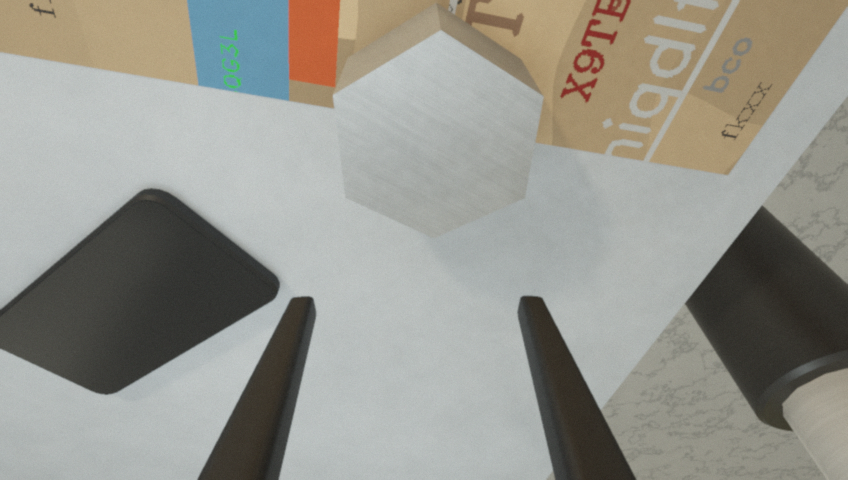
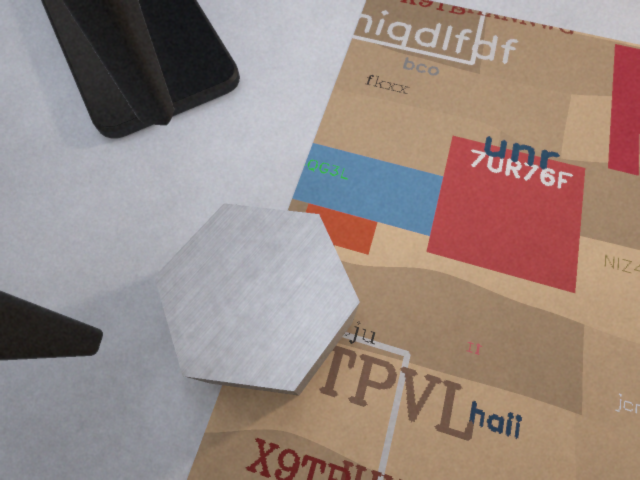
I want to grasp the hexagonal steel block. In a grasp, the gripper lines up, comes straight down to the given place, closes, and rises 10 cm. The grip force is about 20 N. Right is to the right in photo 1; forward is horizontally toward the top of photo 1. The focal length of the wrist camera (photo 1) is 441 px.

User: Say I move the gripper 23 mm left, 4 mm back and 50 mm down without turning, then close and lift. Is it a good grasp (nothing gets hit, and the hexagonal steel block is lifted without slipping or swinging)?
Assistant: No
